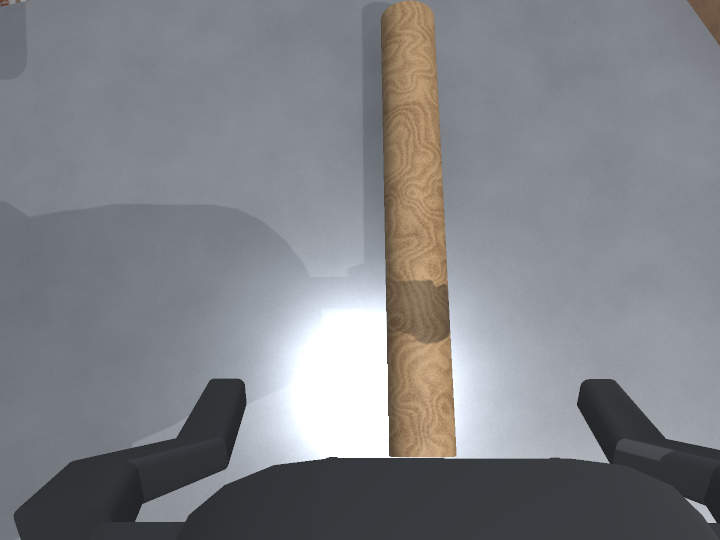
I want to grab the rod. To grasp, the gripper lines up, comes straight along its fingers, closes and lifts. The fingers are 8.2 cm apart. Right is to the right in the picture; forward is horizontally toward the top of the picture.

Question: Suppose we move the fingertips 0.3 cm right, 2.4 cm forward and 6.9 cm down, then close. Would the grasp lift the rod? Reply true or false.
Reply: true

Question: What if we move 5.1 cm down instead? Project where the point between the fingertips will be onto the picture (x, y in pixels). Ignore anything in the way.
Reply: [398, 404]

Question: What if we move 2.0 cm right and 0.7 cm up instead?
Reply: [499, 392]

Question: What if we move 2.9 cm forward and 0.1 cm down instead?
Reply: [409, 282]
